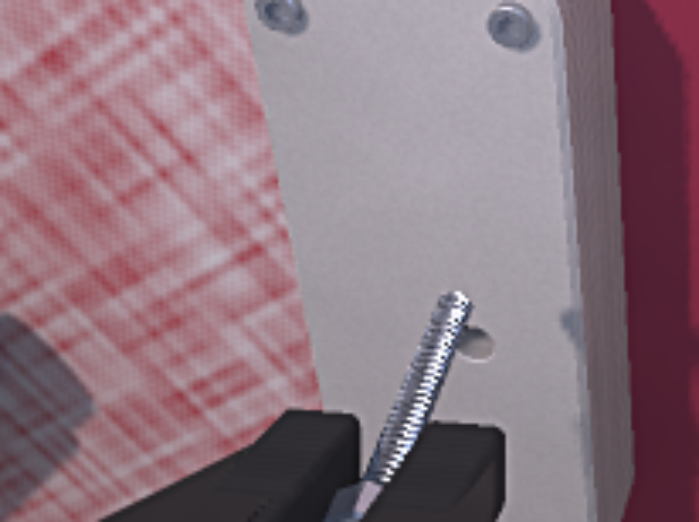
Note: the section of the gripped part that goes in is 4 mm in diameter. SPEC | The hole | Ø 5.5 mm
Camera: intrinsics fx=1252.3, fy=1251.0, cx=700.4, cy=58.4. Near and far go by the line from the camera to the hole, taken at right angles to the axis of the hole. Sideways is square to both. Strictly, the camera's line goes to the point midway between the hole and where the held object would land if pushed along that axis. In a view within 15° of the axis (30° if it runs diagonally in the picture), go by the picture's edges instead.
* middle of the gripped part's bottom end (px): (455, 303)
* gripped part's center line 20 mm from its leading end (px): (398, 445)
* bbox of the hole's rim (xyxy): [453, 328, 493, 361]
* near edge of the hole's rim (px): (480, 331)
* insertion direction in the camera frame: [0.17, -0.46, 0.87]
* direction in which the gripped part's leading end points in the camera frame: [0.11, -0.52, 0.85]
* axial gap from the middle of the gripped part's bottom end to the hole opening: 17.2 mm
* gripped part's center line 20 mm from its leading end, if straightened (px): (384, 433)
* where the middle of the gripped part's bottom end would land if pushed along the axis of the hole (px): (504, 216)
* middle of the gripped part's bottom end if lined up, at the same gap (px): (425, 439)

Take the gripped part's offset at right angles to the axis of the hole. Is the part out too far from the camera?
No

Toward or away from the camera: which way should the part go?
Away from the camera

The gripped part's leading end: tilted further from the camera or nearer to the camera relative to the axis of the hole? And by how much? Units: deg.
nearer, 2°
